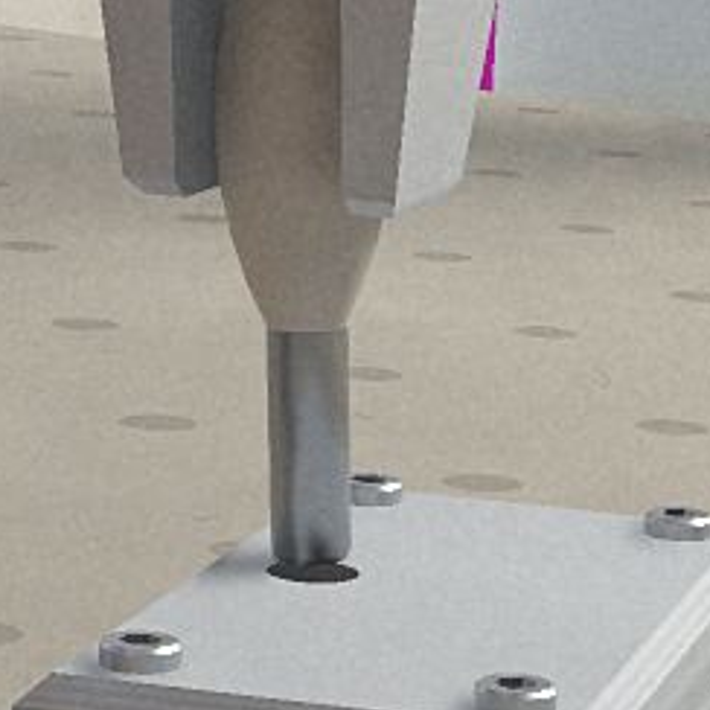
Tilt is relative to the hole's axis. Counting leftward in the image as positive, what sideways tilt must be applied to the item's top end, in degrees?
-3.4°

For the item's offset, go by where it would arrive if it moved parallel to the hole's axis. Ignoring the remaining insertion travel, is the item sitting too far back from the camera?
Yes.

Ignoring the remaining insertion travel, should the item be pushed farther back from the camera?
No.

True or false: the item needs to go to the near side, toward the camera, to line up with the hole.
True
